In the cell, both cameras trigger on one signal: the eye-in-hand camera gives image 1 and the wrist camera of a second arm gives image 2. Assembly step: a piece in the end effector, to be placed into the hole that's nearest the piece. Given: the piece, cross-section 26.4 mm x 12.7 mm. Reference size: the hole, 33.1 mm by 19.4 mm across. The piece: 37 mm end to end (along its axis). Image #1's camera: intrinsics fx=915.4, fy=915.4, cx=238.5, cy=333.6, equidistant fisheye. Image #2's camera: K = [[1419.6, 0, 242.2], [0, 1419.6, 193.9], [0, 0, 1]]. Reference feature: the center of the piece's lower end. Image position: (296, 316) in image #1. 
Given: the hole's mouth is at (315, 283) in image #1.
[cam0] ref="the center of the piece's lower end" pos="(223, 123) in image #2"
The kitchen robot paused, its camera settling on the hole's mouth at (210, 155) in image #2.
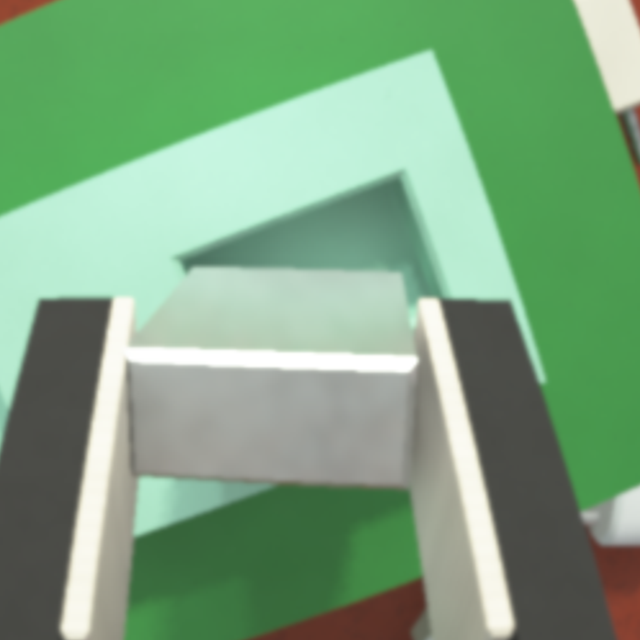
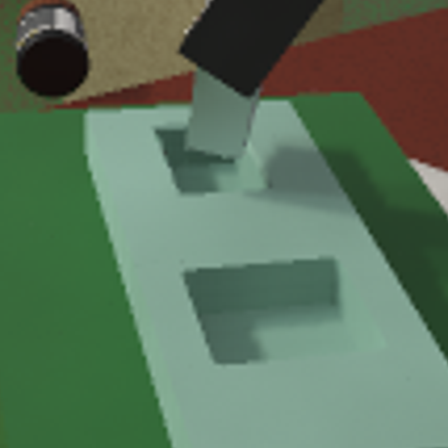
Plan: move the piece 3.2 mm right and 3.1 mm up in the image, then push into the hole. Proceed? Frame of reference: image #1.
No. Swing the piece's tail end 7.6° right and 6.6° up in the image, pivoting on its leading end. Turn it 21.3° counterclockwise, as seen from its tail end. Then make that move, and push it straight in.
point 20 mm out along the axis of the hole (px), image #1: (329, 303)
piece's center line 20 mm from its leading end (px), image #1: (283, 364)
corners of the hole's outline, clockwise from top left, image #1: (179, 261), (401, 176), (447, 306), (230, 389)
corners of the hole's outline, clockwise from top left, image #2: (156, 126), (235, 121), (269, 186), (182, 193)
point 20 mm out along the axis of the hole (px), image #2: (213, 75)
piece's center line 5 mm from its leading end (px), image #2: (226, 105)
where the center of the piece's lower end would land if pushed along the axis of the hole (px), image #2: (221, 163)
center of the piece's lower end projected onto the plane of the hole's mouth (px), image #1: (292, 305)
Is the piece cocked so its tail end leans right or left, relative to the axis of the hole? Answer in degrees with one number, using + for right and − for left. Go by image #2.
5.5
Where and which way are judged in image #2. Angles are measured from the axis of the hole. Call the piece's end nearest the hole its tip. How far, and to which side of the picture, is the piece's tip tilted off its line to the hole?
5.5° to the left
